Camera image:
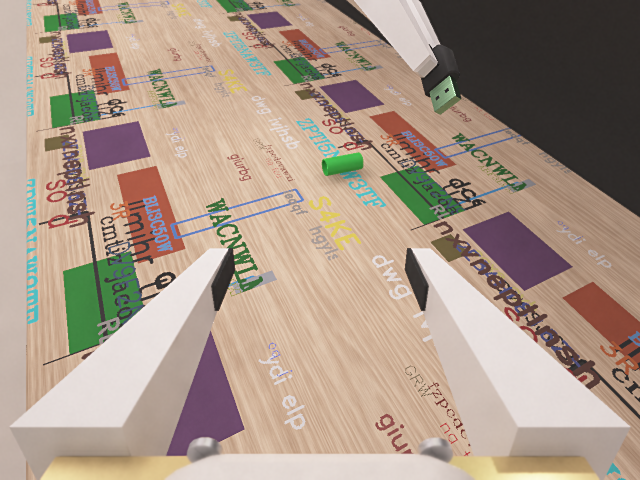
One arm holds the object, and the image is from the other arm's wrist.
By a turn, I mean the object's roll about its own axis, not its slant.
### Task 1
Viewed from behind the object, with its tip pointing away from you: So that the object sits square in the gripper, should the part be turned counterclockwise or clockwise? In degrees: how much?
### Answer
counterclockwise, 7°
